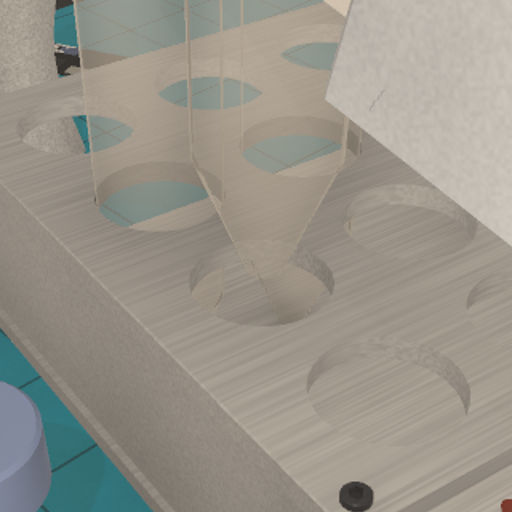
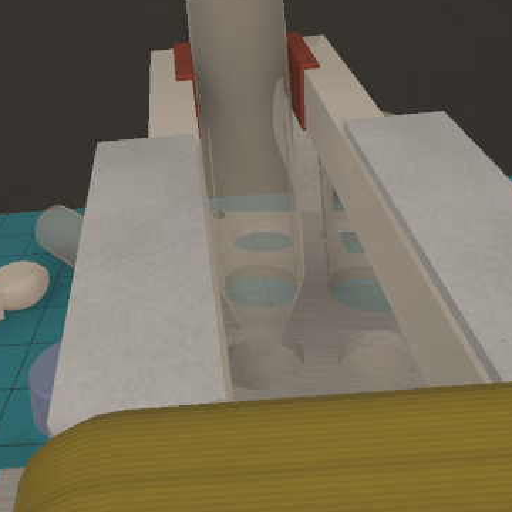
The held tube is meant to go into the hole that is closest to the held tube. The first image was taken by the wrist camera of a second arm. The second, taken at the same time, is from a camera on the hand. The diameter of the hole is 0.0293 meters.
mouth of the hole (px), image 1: (261, 280)
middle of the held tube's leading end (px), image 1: (264, 268)
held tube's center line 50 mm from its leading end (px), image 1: (271, 19)
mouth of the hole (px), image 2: (256, 355)
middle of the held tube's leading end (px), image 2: (265, 348)
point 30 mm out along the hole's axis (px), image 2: (248, 263)
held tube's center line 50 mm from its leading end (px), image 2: (251, 196)
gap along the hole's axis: 0.4 mm
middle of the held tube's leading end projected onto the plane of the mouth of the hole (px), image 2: (265, 349)
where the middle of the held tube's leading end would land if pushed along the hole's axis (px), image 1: (264, 270)

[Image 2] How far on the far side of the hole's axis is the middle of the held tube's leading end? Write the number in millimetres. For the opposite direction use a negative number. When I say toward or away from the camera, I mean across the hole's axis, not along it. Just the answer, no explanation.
2.4

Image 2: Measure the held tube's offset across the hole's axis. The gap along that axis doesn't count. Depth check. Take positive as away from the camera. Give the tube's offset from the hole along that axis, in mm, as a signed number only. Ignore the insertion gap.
+2.4

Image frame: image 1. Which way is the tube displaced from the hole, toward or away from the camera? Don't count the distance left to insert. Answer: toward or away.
away

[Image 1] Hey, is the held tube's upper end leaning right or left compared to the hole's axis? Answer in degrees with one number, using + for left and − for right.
0.0
